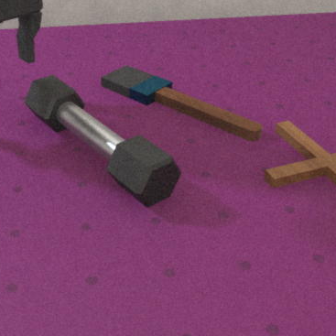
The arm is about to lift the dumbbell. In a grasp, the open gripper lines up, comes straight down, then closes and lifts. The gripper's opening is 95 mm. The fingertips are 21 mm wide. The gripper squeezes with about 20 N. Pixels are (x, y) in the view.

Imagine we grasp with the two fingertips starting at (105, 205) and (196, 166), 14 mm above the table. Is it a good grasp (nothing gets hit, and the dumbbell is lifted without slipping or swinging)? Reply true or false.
false
